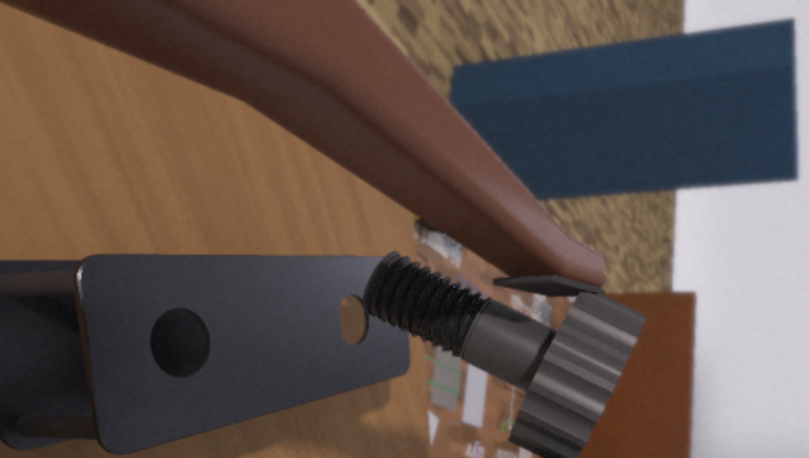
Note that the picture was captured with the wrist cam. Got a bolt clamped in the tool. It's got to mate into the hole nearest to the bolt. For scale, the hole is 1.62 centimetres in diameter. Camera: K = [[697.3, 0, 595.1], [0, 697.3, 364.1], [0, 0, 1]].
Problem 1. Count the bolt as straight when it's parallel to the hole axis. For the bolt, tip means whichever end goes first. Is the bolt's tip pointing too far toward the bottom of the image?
No
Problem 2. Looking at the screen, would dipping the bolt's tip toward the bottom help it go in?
Yes
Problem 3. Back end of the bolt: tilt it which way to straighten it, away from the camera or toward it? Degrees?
Toward the camera, 14.6°
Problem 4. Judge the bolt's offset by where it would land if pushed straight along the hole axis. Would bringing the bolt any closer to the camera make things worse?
No
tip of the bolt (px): [380, 281]
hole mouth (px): [181, 342]
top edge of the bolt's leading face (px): [393, 252]
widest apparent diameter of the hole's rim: 70 px
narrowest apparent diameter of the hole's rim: 60 px
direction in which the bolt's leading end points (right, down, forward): [-0.90, -0.44, 0.00]
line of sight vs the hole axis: 42.3°
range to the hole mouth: 18.8 cm
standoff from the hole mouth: 47.8 mm
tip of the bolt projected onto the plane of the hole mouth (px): [210, 288]
